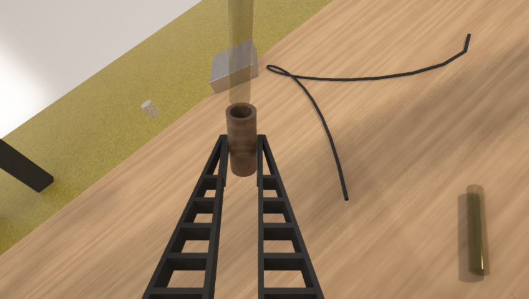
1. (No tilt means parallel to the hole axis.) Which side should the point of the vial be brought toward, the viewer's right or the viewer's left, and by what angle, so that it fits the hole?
The viewer's right, 3°

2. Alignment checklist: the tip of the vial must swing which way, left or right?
right

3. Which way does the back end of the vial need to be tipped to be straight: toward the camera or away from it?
The back end needs to be tipped away from the camera.

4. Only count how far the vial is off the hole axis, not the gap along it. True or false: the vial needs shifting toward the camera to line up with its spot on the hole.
False

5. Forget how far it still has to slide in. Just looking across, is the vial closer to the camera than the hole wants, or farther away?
closer
